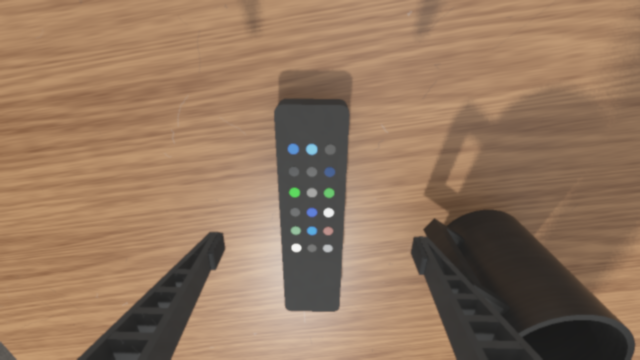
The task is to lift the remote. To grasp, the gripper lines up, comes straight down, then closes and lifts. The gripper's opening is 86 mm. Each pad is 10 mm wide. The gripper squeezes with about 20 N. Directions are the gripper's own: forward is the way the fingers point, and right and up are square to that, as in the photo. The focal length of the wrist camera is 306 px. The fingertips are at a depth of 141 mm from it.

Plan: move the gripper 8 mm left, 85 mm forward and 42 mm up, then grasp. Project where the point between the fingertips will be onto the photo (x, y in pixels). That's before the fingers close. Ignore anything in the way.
(309, 109)

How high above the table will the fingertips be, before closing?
7 mm

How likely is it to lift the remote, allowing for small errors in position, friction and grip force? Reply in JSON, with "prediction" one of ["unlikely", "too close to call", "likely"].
{"prediction": "likely"}
